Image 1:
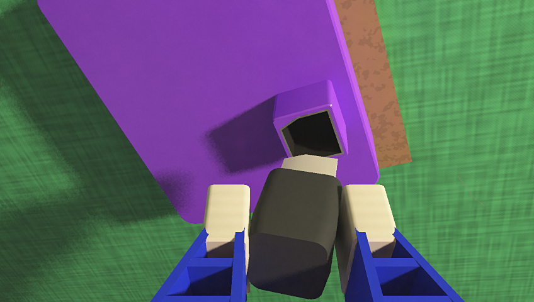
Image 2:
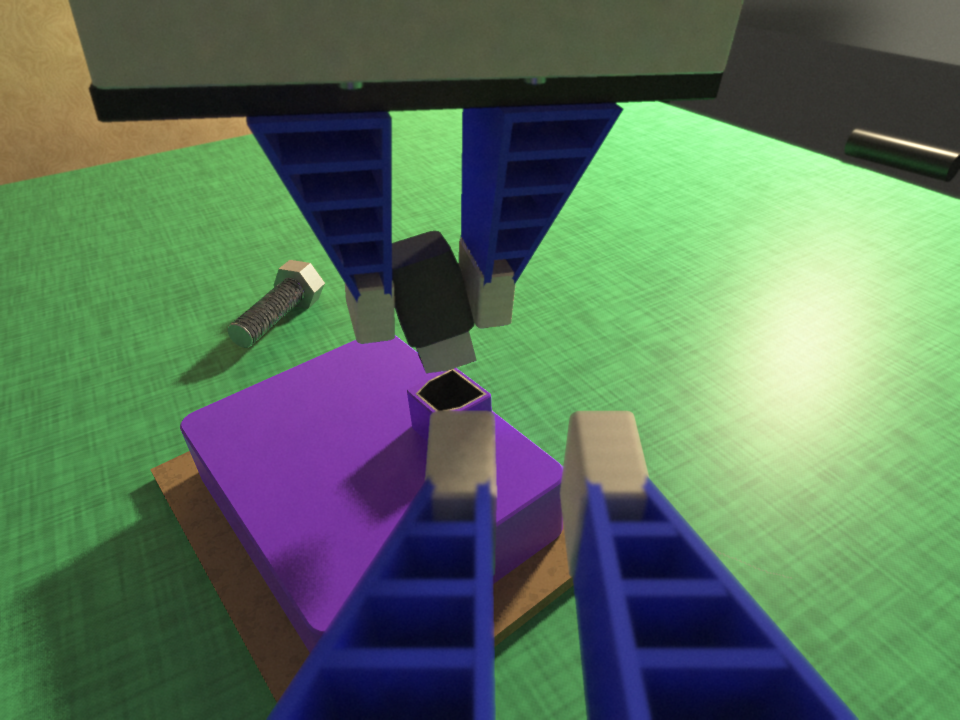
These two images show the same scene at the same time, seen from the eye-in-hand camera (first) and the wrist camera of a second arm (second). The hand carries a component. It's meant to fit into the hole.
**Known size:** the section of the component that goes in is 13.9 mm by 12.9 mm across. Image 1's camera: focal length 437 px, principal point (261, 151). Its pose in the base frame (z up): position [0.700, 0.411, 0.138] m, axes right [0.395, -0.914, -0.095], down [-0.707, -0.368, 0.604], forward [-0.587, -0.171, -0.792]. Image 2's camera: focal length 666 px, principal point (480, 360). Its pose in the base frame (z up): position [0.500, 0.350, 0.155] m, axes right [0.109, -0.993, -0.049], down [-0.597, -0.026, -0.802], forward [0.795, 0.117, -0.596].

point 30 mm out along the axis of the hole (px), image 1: (309, 218)
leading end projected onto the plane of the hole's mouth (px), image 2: (450, 397)
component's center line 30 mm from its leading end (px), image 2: (415, 251)
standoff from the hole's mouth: 13.8 mm
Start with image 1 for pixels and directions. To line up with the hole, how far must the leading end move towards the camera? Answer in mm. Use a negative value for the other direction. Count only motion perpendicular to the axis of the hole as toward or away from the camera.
2.4
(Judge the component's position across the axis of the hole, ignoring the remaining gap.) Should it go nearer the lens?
Yes
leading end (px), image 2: (446, 356)
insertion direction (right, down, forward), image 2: [0.05, 0.80, 0.60]
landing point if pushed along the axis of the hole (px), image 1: (309, 145)
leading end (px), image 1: (309, 177)
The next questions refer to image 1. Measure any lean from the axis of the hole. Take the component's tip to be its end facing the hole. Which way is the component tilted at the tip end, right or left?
Right
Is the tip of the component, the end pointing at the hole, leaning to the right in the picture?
Yes
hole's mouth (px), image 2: (448, 392)
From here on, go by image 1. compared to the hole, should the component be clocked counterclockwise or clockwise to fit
counterclockwise
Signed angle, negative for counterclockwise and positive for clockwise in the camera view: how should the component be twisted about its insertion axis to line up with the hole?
-21°
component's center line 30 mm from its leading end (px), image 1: (286, 264)
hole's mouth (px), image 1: (310, 138)
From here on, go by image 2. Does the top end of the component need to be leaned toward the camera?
Yes
